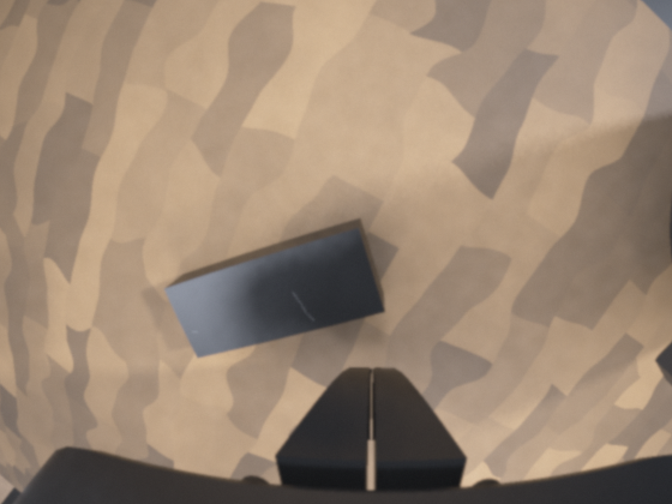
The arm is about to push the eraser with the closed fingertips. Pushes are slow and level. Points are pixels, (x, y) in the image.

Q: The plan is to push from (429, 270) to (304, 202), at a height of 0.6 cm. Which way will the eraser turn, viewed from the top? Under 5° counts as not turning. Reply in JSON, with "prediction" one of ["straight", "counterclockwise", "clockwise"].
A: {"prediction": "counterclockwise"}
